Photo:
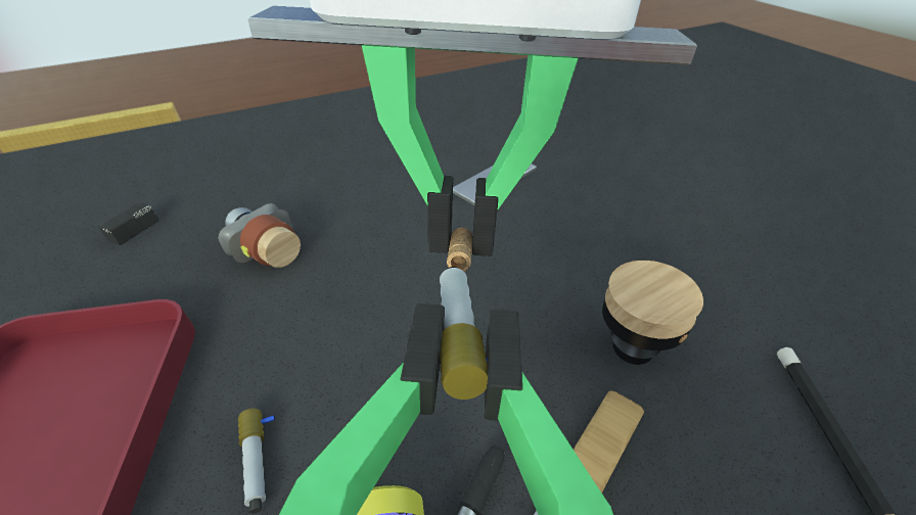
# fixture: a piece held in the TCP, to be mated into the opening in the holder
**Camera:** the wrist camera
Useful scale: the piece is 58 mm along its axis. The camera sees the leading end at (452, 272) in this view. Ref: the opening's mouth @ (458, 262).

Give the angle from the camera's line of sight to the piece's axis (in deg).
31 degrees

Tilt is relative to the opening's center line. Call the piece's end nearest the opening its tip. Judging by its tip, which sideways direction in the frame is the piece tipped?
Left

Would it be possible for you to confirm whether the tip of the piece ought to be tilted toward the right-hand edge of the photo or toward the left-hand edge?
It ought to be tilted toward the right-hand edge.

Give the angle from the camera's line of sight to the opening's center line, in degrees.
30 degrees

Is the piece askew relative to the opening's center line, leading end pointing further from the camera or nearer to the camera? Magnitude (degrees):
Further, 1 degree

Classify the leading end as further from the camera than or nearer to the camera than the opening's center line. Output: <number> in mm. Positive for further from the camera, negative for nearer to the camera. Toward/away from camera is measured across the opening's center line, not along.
-0.1

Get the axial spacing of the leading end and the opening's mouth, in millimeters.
8.3 mm

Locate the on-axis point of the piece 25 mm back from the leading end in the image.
(457, 310)

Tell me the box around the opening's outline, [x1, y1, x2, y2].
[450, 255, 466, 269]

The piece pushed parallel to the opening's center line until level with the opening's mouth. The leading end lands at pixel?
(454, 262)
